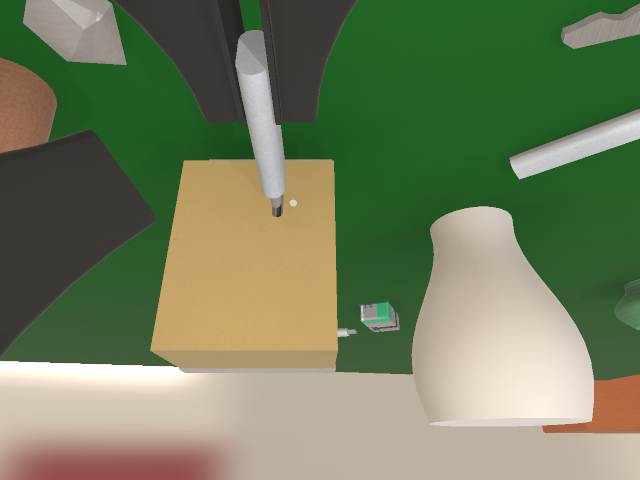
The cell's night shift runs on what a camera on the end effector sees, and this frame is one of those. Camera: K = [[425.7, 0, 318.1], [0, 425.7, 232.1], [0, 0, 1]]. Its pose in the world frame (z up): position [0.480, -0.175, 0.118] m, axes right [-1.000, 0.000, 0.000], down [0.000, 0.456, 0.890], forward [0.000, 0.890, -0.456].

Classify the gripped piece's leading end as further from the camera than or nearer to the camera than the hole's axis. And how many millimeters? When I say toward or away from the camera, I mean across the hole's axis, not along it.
0 mm
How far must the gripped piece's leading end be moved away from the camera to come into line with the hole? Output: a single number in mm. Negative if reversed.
0
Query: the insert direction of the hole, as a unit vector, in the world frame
[0.00, 1.00, 0.00]
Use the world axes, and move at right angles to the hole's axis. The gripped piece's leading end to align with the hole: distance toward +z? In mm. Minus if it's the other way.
0
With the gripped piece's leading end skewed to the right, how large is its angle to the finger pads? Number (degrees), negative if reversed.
0
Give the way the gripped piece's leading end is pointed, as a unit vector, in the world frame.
[0.00, 1.00, 0.00]
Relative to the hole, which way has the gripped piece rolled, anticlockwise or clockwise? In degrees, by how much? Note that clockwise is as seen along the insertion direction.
0 deg
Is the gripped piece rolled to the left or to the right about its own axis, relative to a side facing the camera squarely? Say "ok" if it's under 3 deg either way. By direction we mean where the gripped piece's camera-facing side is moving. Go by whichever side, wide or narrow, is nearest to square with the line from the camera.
left
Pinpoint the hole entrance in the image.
(277,203)
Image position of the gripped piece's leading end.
(276,195)
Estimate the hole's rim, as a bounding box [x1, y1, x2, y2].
[271, 190, 283, 217]
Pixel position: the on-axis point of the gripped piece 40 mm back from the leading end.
(258,81)
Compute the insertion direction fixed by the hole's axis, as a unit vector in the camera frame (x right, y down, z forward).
[0.00, 0.46, 0.89]
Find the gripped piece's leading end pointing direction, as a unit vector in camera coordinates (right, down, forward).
[0.00, 0.46, 0.89]
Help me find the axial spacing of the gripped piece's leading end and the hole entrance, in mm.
4 mm
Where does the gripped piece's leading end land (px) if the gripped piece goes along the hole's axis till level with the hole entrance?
(277,202)
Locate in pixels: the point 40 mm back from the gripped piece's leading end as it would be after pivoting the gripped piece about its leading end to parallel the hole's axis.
(258,81)
